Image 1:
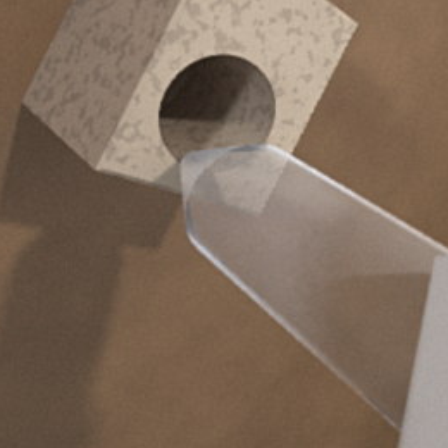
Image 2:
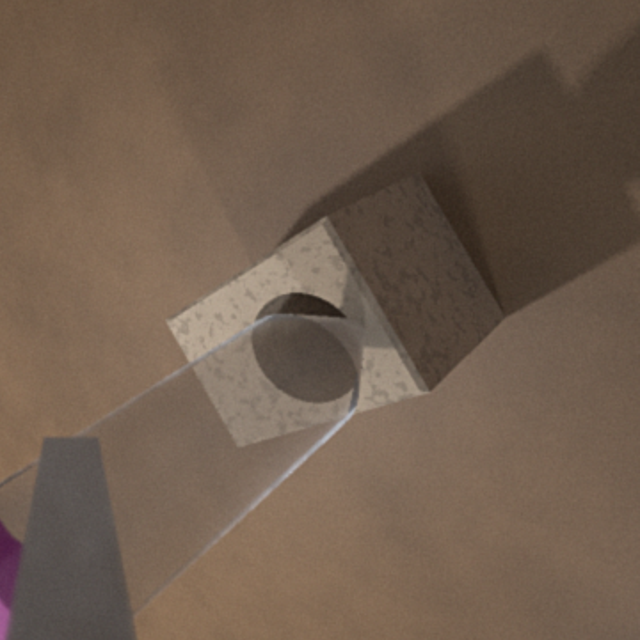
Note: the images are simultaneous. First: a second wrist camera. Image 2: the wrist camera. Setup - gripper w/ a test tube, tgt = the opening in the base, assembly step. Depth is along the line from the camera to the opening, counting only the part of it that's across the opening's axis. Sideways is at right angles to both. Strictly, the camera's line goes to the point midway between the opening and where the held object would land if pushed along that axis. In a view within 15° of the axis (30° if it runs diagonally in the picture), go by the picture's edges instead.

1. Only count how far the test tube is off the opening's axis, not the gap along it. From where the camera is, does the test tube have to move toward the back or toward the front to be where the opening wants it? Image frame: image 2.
back
